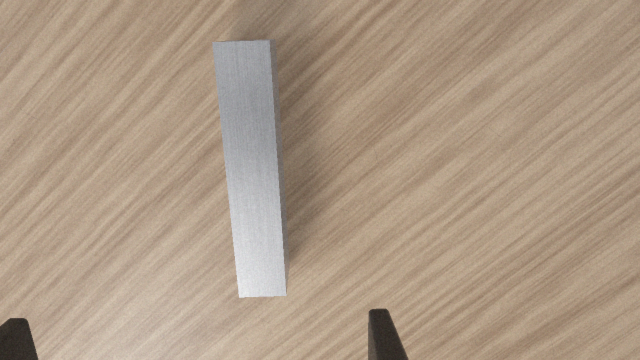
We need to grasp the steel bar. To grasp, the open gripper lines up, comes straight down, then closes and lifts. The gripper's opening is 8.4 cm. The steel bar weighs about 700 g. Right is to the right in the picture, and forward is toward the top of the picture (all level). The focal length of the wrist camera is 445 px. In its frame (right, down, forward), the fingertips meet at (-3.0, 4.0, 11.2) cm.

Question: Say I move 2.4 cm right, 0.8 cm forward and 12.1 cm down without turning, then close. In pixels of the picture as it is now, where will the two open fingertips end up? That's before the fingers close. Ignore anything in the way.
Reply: (223, 170) and (389, 165)

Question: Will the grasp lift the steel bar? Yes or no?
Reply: Yes

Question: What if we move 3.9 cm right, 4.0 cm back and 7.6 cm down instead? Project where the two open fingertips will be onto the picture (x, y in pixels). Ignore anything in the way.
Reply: (244, 304) and (434, 299)

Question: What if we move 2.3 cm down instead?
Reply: (79, 293) and (359, 286)
